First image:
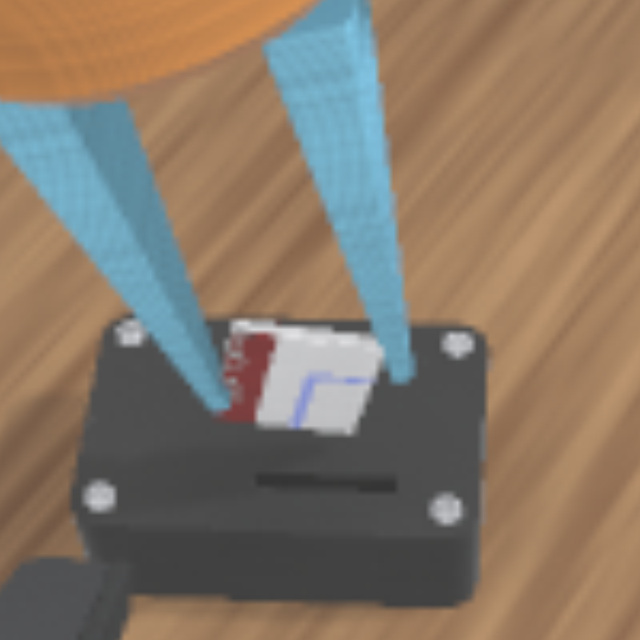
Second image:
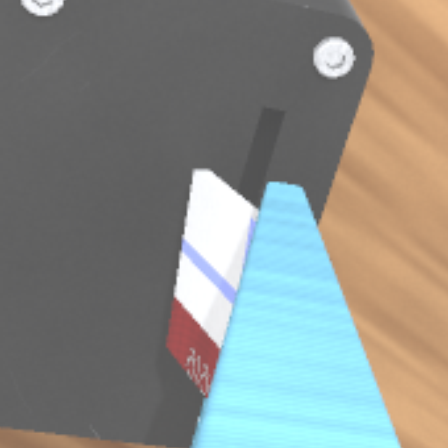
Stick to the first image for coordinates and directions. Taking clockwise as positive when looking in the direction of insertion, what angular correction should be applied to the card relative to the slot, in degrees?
3°
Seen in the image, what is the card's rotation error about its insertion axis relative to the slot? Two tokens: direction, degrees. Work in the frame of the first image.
anticlockwise 3
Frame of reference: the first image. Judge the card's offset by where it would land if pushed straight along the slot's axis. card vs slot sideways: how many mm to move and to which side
5.9 mm, right
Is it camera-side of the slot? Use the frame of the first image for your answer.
No.
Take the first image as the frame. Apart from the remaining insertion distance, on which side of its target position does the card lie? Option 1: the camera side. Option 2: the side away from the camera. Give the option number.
2
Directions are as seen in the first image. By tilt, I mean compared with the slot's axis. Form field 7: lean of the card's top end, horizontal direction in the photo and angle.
Right, 11°
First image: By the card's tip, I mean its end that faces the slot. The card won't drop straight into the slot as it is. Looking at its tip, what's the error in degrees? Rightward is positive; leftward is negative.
-11°
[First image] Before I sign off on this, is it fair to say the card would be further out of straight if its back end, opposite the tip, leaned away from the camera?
No
